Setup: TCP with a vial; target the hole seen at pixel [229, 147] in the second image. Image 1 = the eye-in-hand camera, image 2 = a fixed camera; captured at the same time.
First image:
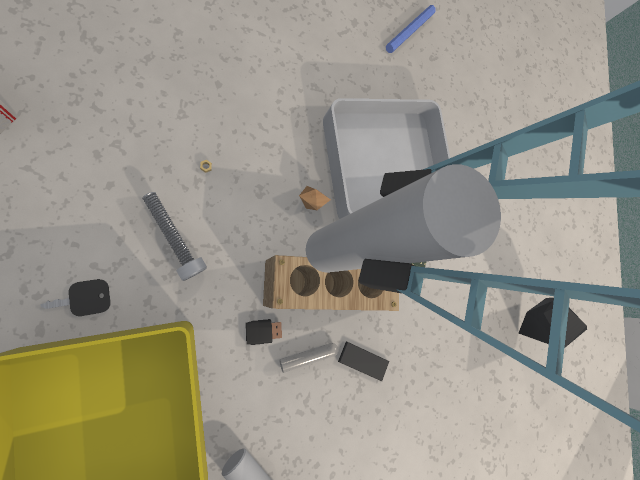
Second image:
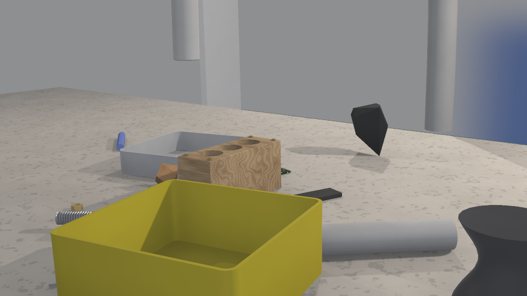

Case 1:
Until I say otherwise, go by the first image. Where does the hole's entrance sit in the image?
(339, 281)

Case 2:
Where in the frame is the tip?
(326, 250)

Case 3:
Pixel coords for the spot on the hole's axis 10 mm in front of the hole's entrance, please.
(343, 281)

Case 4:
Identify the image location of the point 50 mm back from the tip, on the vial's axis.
(365, 238)

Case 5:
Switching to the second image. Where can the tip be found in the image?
(186, 59)

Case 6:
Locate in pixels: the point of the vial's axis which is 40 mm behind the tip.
(185, 15)

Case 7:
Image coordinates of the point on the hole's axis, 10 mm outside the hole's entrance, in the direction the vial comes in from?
(229, 137)

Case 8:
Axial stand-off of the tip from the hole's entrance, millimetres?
90.0 mm

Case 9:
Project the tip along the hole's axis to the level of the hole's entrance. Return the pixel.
(191, 154)

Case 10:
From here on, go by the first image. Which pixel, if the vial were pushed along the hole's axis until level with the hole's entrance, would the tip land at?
(291, 262)

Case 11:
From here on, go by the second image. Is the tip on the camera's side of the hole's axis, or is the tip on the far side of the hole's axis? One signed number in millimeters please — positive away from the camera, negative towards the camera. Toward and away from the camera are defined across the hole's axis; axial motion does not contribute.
-21.0

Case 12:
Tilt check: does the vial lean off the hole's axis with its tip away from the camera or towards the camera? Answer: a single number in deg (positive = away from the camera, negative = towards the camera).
0

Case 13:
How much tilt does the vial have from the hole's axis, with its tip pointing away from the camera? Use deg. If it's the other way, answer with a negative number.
0

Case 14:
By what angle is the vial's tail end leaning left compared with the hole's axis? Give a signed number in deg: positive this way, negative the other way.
-1
